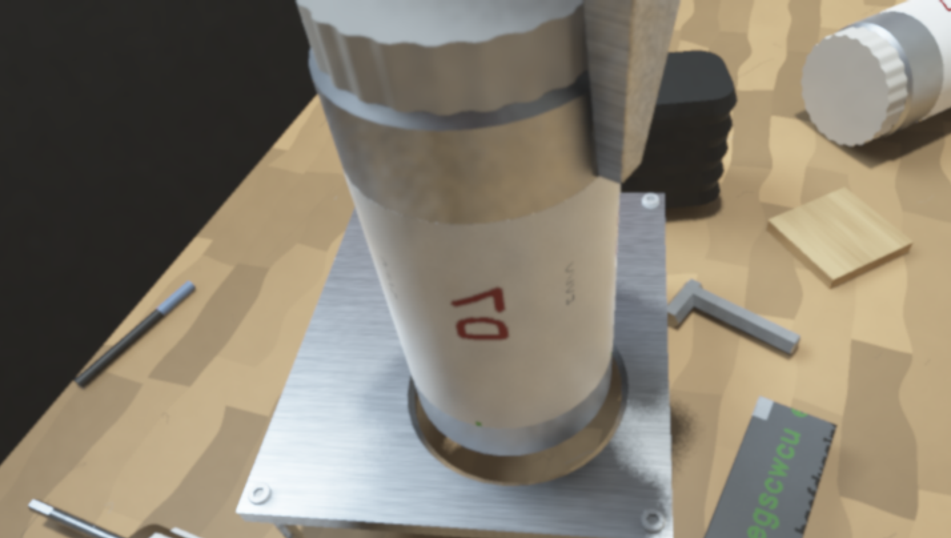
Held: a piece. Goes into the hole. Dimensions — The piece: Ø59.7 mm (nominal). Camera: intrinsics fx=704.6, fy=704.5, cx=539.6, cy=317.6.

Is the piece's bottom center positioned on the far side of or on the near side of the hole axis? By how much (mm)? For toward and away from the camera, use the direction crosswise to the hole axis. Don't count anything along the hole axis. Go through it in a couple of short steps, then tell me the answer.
Bottom at (514, 372), hole at (517, 384)
Gap along the axis ≈ 10.9 mm
Pushed straight in, it lands at (517, 392)
Its miss has a component of 8.0 px to the near side
Scale that way ≈ 2.57 px/mm
Offset = 8.0 / 2.57 = 3.1 mm
Answer: Near side, 3.1 mm
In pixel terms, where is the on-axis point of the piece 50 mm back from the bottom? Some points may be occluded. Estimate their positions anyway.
(498, 260)
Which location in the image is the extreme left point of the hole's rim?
(413, 398)
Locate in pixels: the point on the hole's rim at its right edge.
(620, 369)
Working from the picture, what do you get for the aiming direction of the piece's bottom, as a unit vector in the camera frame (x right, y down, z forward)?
[0.05, 0.64, 0.77]
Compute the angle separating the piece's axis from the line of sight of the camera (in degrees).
35°
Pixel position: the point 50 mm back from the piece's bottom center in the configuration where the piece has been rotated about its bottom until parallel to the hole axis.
(498, 260)
